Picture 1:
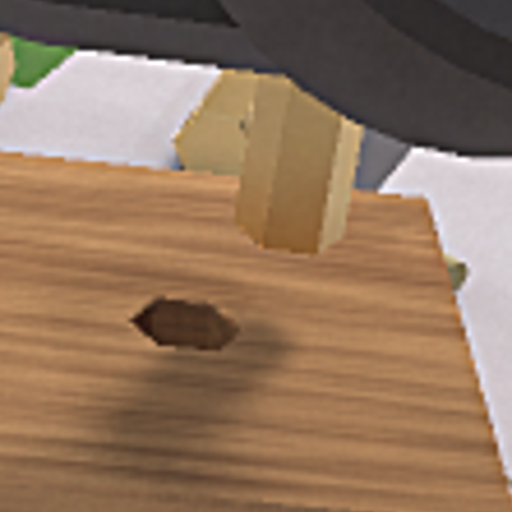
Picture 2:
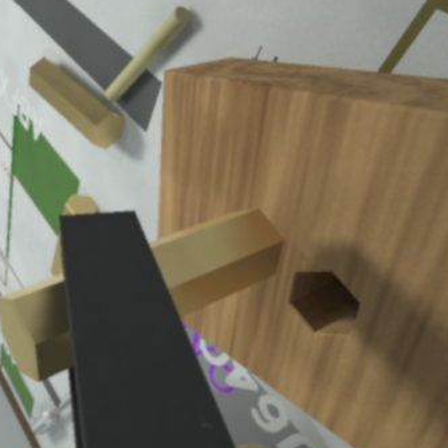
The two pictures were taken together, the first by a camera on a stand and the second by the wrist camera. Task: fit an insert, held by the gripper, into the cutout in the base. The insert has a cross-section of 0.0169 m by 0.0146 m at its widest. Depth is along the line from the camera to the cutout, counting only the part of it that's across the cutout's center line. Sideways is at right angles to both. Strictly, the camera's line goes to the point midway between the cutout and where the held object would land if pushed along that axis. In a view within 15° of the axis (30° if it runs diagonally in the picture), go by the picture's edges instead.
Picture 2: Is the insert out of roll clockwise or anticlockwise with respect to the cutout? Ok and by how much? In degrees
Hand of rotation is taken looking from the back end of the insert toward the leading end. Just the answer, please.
Clockwise, 2.5 deg

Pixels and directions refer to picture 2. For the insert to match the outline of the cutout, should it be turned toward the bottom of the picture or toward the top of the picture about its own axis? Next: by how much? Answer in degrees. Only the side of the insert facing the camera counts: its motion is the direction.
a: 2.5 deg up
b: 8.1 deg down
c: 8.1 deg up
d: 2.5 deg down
a

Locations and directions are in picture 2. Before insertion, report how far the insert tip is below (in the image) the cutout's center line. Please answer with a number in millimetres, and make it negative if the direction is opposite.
-18.4
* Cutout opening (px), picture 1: (185, 324)
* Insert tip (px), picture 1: (287, 233)
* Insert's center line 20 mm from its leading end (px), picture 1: (308, 113)
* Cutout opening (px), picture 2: (321, 303)
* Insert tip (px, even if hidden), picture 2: (253, 242)
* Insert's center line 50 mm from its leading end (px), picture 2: (56, 322)
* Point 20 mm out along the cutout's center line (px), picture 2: (260, 336)
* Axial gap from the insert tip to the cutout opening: 11.4 mm
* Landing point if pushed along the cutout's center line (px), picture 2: (288, 227)
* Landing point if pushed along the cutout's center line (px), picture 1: (276, 299)

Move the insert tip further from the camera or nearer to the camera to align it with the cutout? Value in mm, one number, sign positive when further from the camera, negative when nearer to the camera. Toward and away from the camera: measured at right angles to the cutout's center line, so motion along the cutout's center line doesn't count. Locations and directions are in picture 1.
-13.5

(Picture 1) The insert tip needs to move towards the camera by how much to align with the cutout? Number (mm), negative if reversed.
13.5

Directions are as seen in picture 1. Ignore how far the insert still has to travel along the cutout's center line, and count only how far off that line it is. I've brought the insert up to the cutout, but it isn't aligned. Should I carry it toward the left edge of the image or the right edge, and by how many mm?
The left edge, 12.9 mm

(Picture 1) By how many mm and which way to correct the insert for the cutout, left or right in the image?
12.9 mm left
